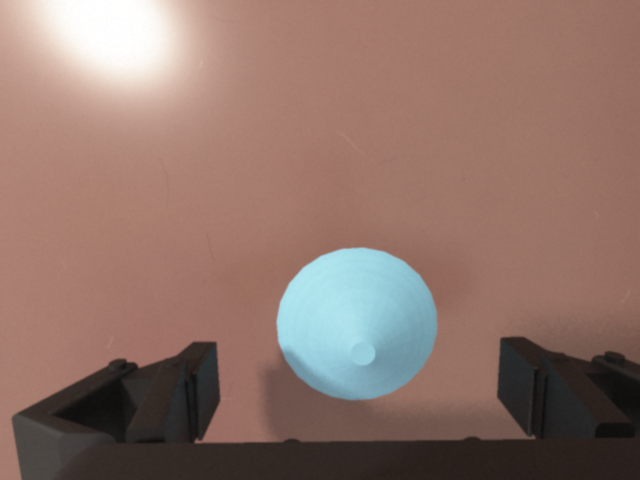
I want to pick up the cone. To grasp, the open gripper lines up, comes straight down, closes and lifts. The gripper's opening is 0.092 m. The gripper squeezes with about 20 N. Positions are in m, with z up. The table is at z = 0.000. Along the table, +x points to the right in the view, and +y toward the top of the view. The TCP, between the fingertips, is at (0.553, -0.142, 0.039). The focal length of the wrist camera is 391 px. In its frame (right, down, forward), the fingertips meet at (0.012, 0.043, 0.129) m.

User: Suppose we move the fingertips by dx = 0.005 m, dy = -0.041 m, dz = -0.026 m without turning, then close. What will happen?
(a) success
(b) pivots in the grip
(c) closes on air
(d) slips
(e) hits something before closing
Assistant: c

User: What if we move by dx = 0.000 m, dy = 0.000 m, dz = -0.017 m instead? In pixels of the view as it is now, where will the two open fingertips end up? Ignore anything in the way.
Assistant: (231, 348) and (477, 344)

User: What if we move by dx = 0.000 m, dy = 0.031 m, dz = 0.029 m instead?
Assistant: (181, 313) and (561, 306)

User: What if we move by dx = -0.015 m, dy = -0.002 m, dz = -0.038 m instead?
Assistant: (207, 330) and (423, 327)

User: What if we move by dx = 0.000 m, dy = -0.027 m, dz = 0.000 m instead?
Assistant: (222, 444) and (492, 441)

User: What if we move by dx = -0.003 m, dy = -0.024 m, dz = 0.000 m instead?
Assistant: (214, 436) and (485, 433)

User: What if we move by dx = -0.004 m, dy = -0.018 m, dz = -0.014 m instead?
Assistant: (220, 396) and (466, 393)

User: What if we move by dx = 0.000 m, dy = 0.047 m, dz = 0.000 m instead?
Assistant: (212, 230) and (509, 224)
